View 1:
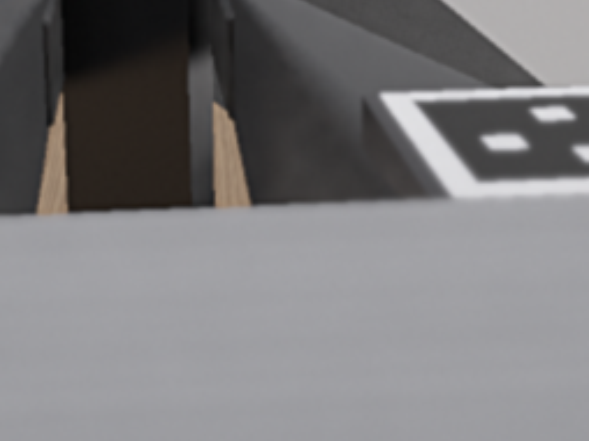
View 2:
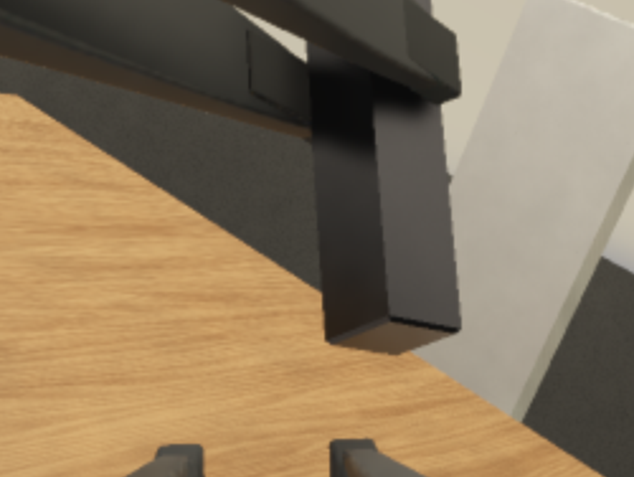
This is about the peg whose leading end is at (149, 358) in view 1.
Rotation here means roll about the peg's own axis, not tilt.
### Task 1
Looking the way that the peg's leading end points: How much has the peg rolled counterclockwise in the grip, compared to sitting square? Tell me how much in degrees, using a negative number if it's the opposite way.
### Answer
-14
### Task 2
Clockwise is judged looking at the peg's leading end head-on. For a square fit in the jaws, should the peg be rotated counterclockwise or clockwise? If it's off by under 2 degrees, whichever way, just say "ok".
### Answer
Clockwise
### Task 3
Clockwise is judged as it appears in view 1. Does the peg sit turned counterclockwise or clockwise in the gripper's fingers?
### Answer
Clockwise
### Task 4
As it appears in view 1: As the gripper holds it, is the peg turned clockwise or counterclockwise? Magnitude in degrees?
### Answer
14 degrees clockwise
